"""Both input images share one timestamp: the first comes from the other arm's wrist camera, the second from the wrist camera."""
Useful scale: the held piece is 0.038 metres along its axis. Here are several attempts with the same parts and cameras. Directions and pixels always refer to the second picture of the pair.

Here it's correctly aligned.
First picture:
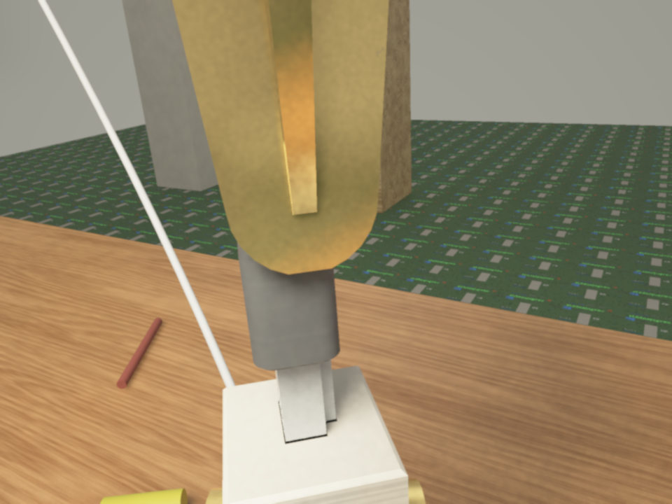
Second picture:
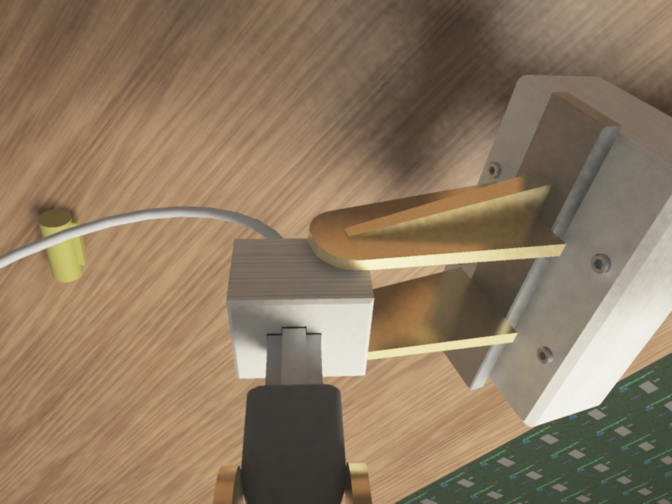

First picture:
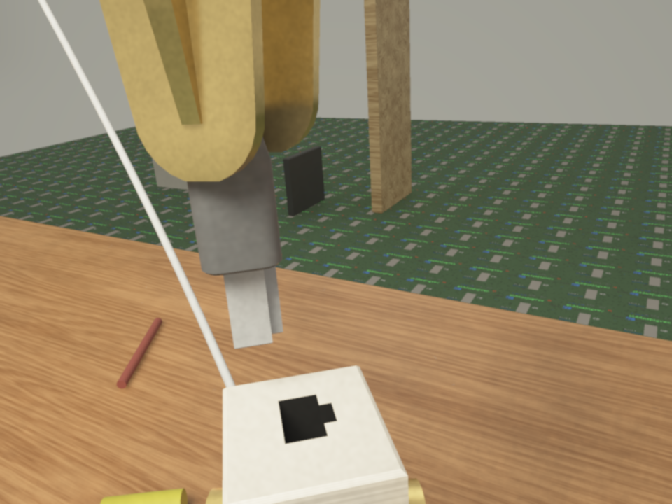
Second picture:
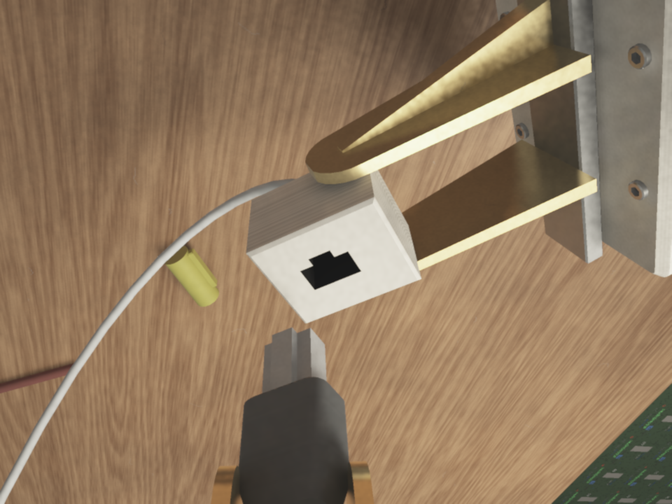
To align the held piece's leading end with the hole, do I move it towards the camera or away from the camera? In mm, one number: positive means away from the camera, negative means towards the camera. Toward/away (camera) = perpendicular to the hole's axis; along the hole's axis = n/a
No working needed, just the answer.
-12
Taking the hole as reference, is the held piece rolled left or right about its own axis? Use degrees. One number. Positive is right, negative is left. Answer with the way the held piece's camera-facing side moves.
-0.4
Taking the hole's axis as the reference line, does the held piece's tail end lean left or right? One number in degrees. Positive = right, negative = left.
-0.1
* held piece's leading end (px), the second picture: [294, 344]
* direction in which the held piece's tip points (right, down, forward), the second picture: [-0.05, -0.66, 0.75]
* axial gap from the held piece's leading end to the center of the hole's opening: 11 mm

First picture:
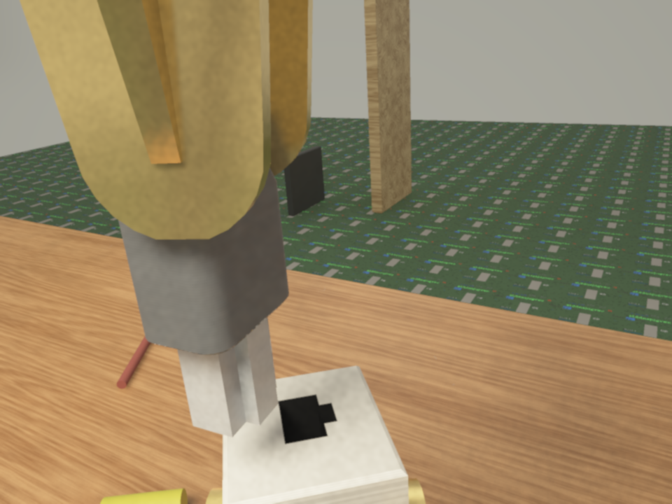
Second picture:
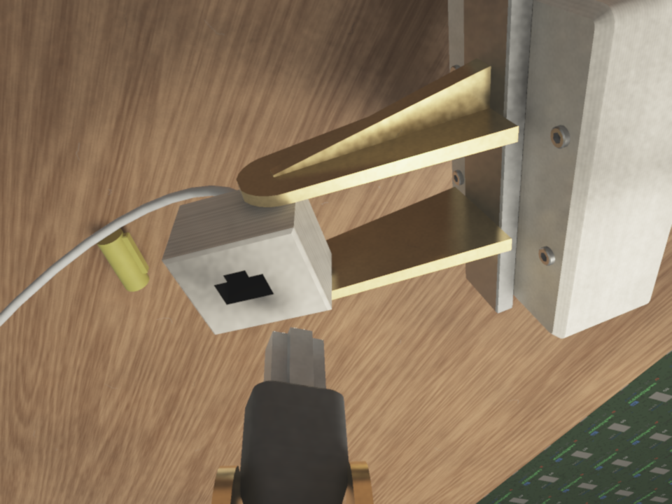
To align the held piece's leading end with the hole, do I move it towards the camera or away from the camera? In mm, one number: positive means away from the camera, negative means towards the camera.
-5
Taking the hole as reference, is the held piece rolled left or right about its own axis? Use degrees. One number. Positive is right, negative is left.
36.0
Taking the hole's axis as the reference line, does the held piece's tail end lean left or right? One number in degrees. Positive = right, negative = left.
2.3
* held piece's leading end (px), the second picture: [294, 343]
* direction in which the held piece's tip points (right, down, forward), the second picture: [-0.06, -0.66, 0.75]
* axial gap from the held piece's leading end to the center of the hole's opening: 11 mm
